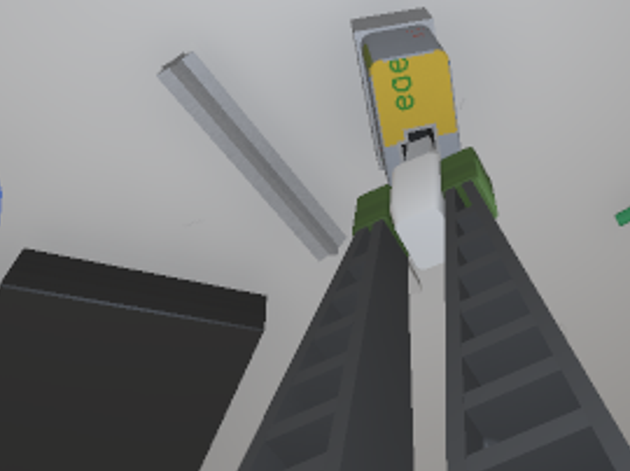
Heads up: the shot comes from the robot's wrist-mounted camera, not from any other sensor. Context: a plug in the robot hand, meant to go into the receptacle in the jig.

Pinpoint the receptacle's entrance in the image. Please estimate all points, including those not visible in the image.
[423, 148]

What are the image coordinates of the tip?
[426, 156]

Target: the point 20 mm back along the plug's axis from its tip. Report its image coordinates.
[427, 194]

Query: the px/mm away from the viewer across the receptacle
3.1

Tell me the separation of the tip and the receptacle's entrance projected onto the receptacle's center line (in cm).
0.43

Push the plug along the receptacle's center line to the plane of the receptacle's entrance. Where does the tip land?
[423, 149]

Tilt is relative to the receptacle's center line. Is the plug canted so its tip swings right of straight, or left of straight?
Right

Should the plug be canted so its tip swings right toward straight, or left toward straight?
Left

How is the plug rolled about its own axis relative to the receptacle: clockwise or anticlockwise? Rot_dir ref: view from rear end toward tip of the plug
Anticlockwise

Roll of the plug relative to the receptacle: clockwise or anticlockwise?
Anticlockwise

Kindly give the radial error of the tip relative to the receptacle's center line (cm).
0.02
